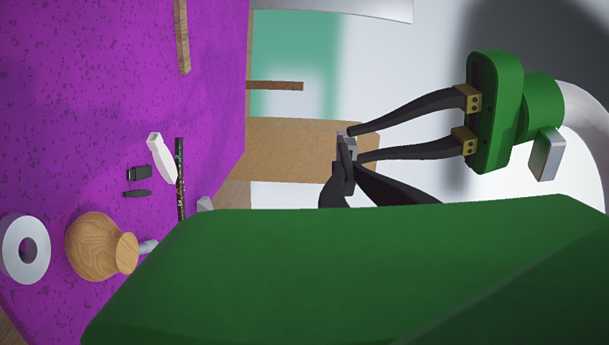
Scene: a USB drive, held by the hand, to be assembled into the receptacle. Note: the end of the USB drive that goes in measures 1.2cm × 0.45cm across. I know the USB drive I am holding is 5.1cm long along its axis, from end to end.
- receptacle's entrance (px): (349,156)
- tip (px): (339,141)
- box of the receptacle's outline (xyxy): [345, 149, 353, 163]
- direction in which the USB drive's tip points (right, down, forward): [-0.03, -0.66, 0.75]
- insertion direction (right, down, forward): [-0.01, -0.60, 0.80]
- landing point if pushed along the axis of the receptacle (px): (338,140)
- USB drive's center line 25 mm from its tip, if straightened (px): (343,159)
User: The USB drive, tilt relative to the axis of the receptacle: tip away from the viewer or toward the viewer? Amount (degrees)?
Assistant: 5° toward
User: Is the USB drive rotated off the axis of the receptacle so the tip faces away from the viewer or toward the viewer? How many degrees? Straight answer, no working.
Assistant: 5° toward
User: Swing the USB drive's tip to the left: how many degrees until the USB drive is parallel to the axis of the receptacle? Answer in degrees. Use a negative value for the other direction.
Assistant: 0
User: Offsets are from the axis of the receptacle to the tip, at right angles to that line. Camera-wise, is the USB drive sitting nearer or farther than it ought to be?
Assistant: nearer
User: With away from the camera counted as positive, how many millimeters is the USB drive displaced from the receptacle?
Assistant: -16.7 mm
